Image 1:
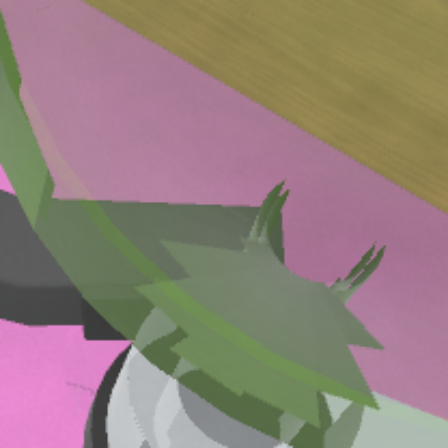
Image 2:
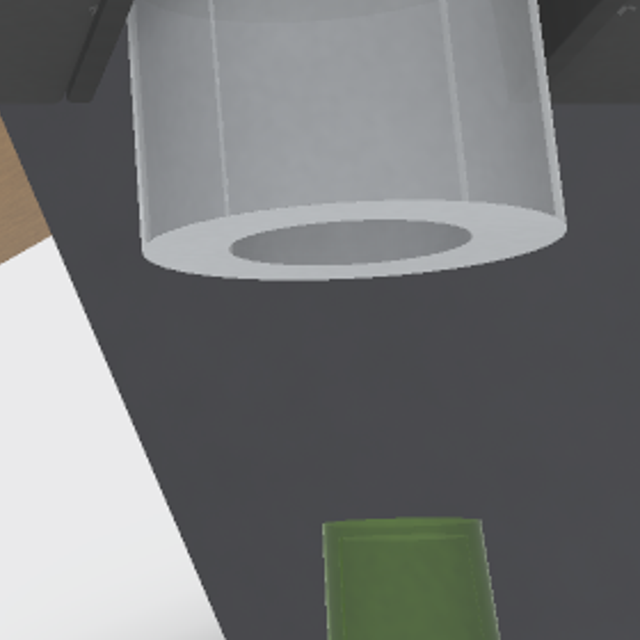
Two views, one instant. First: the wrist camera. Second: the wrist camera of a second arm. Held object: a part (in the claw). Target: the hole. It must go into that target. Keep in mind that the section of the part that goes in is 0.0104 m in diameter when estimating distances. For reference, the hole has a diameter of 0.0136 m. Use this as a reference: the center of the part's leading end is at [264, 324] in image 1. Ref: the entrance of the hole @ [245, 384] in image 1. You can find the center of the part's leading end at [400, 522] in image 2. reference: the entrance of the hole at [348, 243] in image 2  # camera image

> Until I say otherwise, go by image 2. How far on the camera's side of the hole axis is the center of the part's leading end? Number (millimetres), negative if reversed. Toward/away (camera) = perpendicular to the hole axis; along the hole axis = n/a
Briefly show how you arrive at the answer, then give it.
Image 2: tip at [400, 522], hole at [348, 243]
Image 1: tip at [264, 324], hole at [245, 384]
Let g be the gap along the axis, d the offset away from image 2's camera, and s the offset to the right in image 2
s ≈ 1.3 mm
In image 2 it looks 15.4 mm out along the axis: 0.98 g + 0.19 d = 15.4
In image 1 it looks 5.6 mm out along the axis: 0.35 g + 0.74 d + 0.58 s = 5.6
Solving: g = 15.9 mm, d = -1.0 mm
=> 1.0
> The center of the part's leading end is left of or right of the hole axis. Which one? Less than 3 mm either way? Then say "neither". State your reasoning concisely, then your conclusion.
Tip at [400, 522], hole at [348, 243]
Gap along the axis ≈ 15.8 mm
Pushed straight in, it lands at [372, 239]
Its miss has a component of 24.0 px right
Scale that way ≈ 18.13 px/mm
Offset = 24.0 / 18.13 = 1.3 mm
=> neither
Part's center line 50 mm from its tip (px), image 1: [411, 85]
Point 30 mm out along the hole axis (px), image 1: [312, 282]
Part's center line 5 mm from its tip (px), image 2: [410, 617]
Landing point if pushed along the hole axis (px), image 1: [232, 374]
